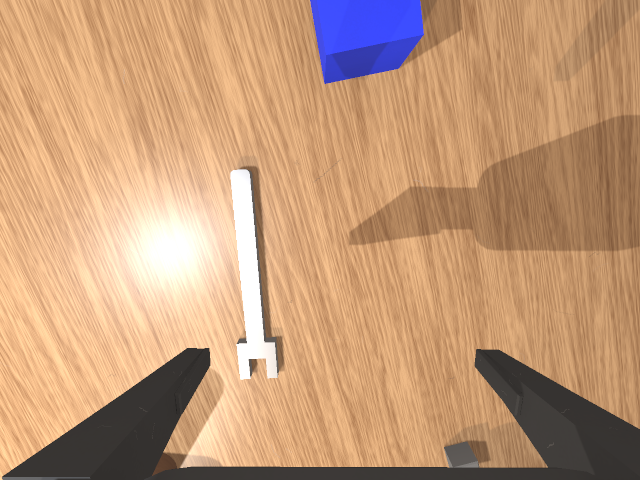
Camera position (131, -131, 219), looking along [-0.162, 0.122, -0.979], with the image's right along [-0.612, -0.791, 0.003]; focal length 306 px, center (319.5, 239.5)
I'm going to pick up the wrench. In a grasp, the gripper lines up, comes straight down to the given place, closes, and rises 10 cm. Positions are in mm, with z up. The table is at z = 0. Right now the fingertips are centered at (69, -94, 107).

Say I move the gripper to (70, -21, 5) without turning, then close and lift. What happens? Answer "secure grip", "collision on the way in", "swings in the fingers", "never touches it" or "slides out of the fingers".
secure grip
